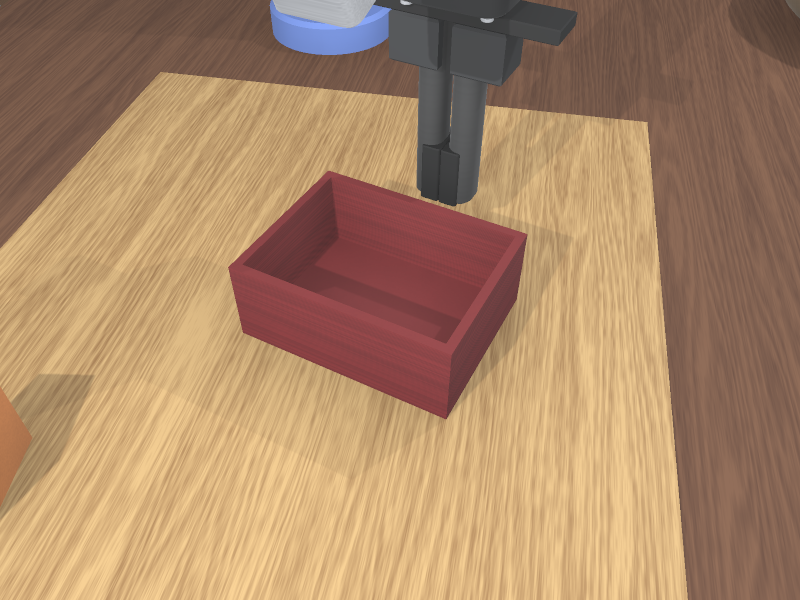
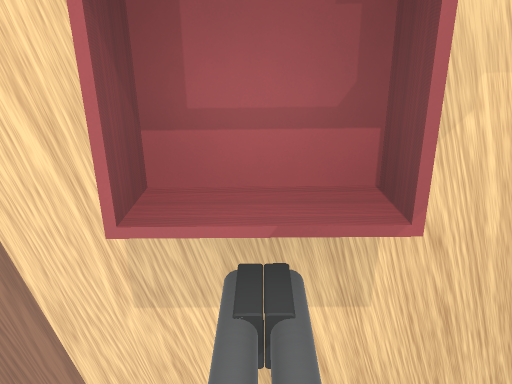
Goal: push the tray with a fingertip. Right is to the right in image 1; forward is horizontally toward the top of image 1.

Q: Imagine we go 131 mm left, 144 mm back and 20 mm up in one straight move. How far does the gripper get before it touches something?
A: About 16 mm
